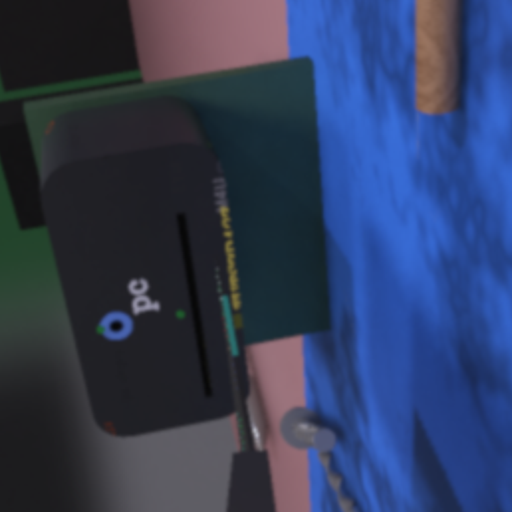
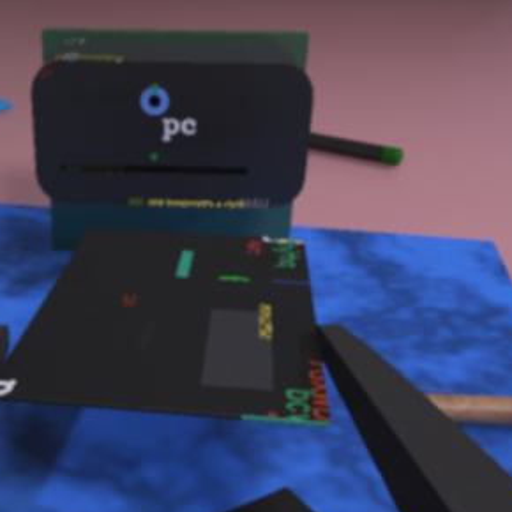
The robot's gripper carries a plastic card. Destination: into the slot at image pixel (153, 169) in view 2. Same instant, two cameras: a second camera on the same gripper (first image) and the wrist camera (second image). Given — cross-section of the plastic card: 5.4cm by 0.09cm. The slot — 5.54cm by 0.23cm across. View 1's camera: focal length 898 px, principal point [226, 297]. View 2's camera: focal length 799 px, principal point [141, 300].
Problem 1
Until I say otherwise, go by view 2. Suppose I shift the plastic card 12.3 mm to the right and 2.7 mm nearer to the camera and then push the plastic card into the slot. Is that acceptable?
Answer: No. That move goes the wrong way. Tilt the plastic card's rear end 5 degrees to the right and 4 degrees further from the camera, pivoting on its tip. Move the plastic card 12.3 mm to the left and 2.7 mm nearer to the camera. Then guide it straight in.
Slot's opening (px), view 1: [195, 311]
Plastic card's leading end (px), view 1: [231, 362]
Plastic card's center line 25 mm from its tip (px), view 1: [246, 449]
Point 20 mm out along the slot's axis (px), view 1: [207, 354]
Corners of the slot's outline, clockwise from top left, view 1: [176, 214], [185, 212], [213, 396], [205, 397]
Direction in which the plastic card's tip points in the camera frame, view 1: [-0.11, -0.58, 0.81]
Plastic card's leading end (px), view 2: [195, 234]
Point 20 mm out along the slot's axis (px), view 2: [150, 192]
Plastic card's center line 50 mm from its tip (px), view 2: [175, 315]
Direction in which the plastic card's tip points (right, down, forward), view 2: [0.14, -0.39, 0.91]
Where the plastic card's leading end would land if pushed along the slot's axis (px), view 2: [194, 180]
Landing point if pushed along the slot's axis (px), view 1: [201, 267]
